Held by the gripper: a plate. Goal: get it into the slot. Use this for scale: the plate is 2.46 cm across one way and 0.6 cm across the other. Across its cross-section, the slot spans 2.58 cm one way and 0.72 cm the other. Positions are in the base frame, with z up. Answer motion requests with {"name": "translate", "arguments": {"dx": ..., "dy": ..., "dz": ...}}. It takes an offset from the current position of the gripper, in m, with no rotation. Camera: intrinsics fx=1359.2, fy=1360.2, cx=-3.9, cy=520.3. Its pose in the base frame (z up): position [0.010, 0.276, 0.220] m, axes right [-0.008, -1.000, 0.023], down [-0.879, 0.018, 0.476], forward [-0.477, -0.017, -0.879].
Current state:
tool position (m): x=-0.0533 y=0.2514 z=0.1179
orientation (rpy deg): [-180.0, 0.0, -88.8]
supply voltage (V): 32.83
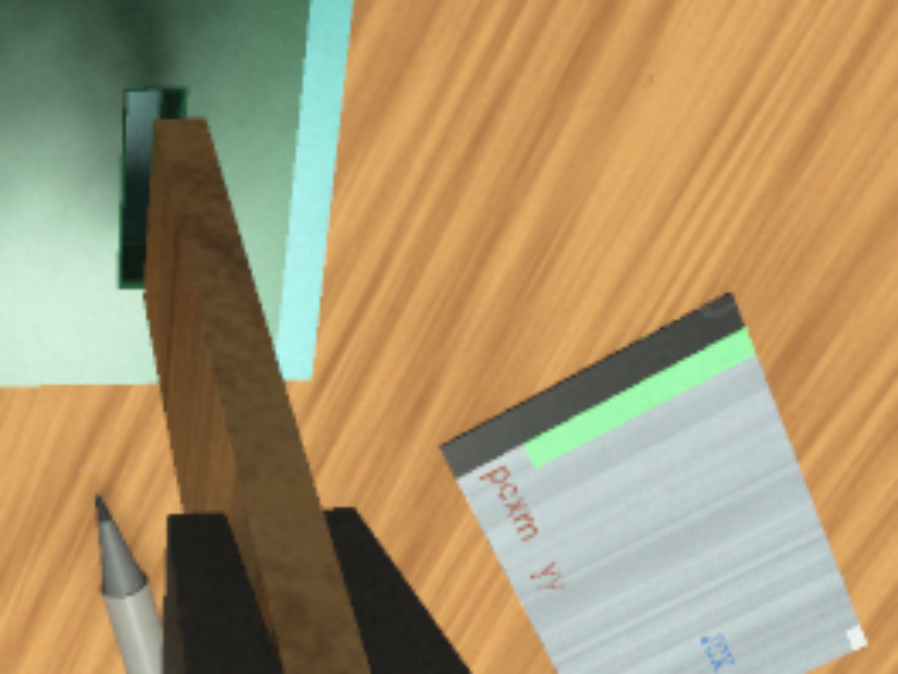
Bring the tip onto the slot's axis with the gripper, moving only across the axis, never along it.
{"name": "translate", "arguments": {"dx": -0.0017, "dy": 0.0006, "dz": 0.0000}}
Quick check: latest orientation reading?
[-180.0, 0.0, -88.8]
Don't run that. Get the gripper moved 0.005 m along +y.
{"name": "translate", "arguments": {"dx": 0.0000, "dy": 0.0050, "dz": 0.0000}}
